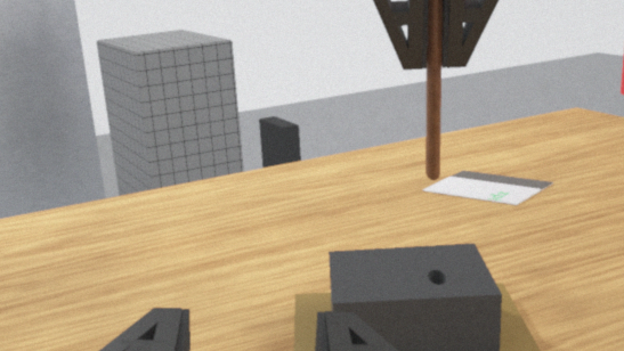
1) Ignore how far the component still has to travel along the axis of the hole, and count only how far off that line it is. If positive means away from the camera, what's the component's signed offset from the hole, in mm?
+10.5 mm
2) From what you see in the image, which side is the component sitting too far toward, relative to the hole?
The left
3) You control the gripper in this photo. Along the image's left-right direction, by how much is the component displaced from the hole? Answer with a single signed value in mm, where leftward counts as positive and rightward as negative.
+1.3 mm
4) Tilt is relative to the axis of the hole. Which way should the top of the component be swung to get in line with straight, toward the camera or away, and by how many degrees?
Away from the camera, 7°
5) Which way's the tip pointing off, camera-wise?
Away from the camera.
